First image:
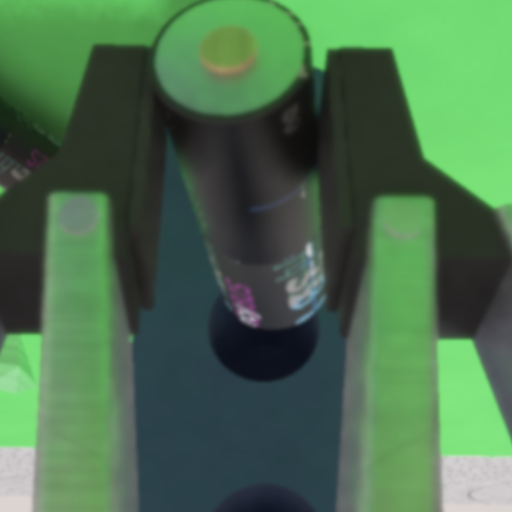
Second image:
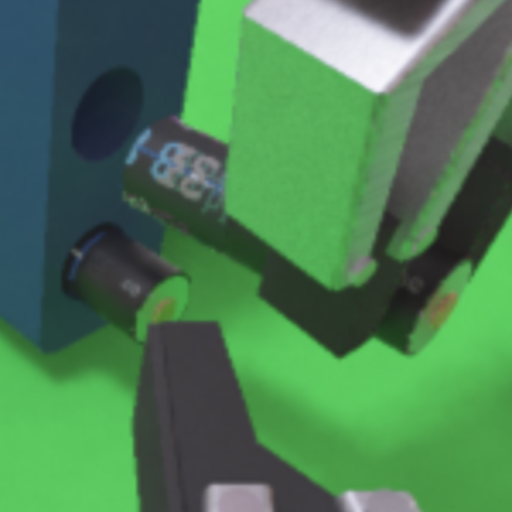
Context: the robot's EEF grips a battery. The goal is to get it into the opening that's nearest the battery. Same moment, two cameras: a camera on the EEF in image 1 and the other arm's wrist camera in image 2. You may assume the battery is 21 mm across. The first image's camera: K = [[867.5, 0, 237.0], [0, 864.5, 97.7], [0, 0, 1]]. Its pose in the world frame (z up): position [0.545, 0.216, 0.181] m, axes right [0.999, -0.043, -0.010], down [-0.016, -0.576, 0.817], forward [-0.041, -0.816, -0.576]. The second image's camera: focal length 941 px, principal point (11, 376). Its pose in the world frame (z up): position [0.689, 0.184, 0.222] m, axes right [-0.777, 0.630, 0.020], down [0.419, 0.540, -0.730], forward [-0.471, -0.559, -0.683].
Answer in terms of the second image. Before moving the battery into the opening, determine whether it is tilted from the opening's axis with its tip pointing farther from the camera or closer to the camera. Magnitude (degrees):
3° closer
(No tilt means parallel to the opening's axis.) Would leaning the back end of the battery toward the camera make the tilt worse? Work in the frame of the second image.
No
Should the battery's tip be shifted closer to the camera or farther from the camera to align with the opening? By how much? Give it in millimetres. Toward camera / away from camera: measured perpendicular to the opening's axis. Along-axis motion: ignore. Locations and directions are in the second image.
0.0 mm
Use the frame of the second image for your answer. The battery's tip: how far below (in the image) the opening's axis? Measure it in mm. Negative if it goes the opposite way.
4.1
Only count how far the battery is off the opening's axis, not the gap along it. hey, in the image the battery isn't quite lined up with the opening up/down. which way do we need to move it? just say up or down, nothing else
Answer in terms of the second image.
up
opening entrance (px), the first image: (263, 326)
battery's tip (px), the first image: (274, 276)
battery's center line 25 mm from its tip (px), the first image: (262, 216)
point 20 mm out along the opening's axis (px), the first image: (261, 287)
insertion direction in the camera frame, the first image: [0.04, 0.58, 0.82]
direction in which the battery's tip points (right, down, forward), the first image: [0.12, 0.57, 0.81]
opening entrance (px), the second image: (108, 115)
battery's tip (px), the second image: (152, 162)
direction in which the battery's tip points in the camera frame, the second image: [-0.69, -0.51, 0.52]
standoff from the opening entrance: 17.5 mm
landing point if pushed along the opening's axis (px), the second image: (99, 131)
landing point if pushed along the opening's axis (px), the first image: (275, 310)
